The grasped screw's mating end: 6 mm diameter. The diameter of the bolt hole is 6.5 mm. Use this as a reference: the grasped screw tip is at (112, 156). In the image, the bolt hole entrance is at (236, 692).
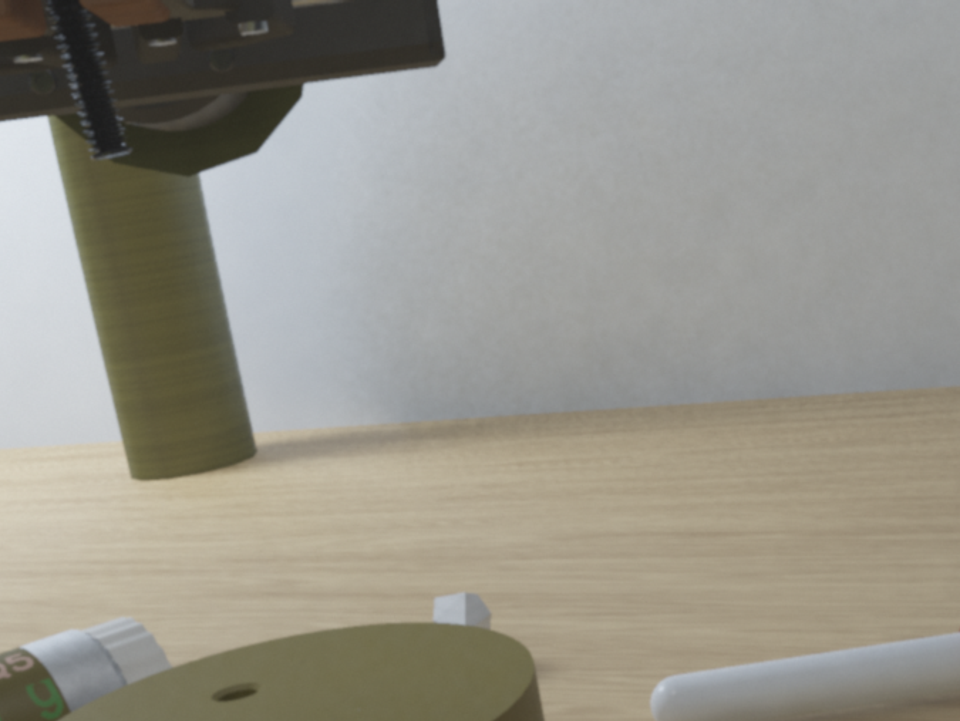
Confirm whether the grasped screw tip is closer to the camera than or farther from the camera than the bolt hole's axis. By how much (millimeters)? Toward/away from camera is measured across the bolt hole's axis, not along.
0.1 mm closer
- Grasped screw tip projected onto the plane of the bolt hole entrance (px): (236, 692)
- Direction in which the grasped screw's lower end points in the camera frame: [0.22, 0.94, 0.26]

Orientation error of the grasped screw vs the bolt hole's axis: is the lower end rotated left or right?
Right

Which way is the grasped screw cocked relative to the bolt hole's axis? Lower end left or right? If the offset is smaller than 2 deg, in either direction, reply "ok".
Right
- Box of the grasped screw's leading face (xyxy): [92, 151, 132, 160]
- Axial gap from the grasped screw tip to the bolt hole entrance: 83.5 mm
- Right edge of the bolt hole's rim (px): (257, 687)
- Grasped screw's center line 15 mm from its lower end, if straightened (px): (87, 49)
